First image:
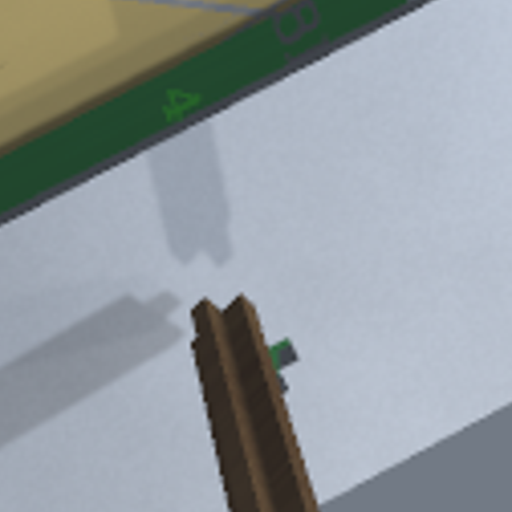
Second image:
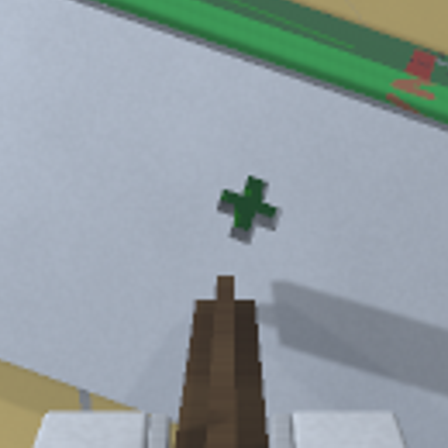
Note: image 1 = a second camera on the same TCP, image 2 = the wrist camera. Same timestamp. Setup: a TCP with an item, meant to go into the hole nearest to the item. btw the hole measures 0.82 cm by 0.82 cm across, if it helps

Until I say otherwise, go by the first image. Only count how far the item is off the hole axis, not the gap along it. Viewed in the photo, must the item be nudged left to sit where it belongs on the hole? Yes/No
No

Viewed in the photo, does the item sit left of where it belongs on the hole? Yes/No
Yes

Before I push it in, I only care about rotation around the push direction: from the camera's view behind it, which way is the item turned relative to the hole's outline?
Counterclockwise

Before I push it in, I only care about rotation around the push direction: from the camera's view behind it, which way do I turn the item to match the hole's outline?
Clockwise

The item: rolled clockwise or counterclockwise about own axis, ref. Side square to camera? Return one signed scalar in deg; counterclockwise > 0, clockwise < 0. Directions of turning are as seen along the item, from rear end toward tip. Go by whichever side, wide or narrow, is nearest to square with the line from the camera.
+32

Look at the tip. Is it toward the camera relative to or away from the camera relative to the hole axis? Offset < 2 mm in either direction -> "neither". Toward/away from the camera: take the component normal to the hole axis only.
Toward

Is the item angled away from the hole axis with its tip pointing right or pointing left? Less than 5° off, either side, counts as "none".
Left

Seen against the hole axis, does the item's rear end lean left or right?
Right

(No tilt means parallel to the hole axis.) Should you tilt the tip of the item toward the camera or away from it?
away

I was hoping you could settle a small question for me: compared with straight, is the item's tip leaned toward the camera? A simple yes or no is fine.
Yes
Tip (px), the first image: (221, 321)
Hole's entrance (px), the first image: (261, 365)
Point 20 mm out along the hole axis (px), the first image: (267, 450)
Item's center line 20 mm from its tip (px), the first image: (250, 428)
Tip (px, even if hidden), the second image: (225, 307)
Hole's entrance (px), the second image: (249, 209)
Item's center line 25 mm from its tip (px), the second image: (224, 352)
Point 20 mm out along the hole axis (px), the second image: (252, 263)
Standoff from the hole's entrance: 8 mm
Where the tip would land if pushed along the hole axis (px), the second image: (225, 283)
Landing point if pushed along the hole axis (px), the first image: (221, 292)
